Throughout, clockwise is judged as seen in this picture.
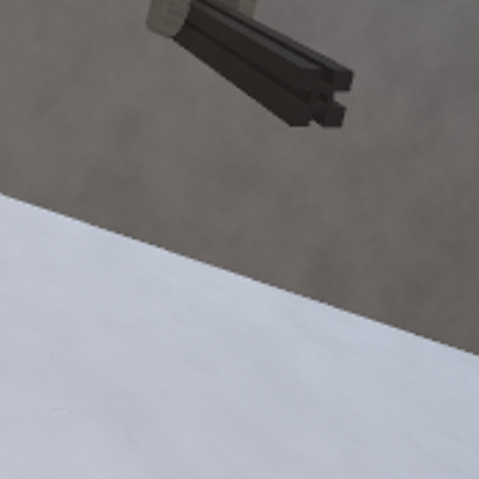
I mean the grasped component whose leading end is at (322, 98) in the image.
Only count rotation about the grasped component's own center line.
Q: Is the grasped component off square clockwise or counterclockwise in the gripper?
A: counterclockwise
